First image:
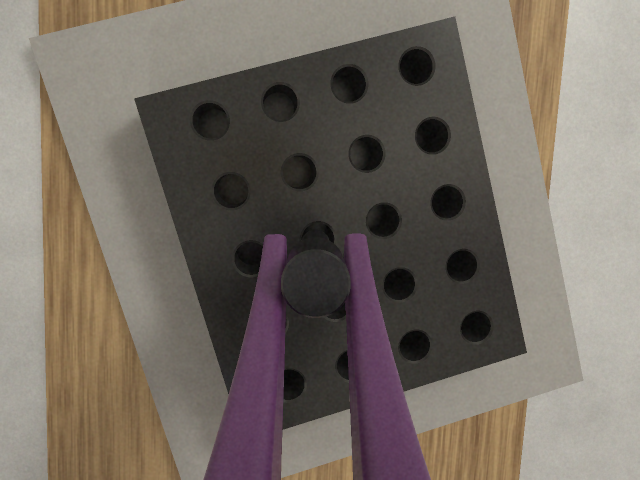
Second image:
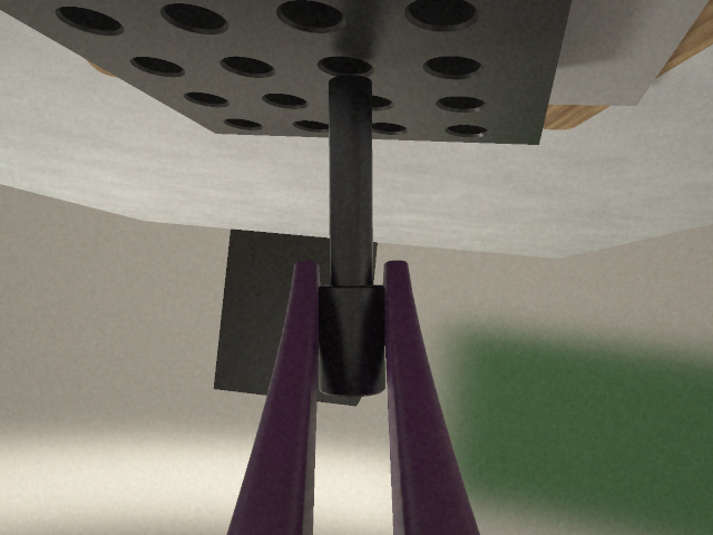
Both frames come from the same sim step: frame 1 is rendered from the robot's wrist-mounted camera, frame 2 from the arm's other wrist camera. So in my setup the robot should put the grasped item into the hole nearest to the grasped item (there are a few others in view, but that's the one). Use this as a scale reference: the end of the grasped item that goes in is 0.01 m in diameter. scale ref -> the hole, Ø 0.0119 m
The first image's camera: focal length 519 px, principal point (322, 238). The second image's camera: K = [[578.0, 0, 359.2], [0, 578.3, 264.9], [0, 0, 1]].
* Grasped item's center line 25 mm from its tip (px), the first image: (315, 253)
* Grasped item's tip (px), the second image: (350, 82)
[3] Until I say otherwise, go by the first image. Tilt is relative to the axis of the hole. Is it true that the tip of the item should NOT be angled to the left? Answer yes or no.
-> no
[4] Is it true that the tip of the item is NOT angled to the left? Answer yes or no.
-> yes
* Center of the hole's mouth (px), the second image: (345, 68)
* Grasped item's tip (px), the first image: (315, 243)
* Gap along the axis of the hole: 3.6 mm
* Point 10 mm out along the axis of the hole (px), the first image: (321, 243)
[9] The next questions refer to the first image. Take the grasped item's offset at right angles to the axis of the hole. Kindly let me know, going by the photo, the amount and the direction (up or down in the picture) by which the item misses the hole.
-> Down, 0.9 mm
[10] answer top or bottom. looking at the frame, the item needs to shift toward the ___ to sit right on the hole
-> top
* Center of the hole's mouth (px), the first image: (318, 239)
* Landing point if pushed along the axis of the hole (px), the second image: (351, 67)
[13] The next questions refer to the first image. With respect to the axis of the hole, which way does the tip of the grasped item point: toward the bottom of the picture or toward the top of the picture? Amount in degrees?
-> Down, 1 degree
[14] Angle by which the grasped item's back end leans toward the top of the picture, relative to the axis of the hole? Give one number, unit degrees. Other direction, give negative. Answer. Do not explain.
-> 1
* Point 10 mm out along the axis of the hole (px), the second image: (341, 110)
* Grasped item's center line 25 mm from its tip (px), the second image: (350, 190)
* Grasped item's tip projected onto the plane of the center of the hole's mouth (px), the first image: (314, 242)
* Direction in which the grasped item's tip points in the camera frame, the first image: [-0.01, -0.11, 0.99]
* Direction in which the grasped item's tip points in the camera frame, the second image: [-0.01, -1.00, 0.01]
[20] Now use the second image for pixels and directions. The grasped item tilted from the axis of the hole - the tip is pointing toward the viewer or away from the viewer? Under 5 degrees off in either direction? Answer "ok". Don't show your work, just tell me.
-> ok
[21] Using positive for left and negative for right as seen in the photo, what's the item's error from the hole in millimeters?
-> -1.3 mm
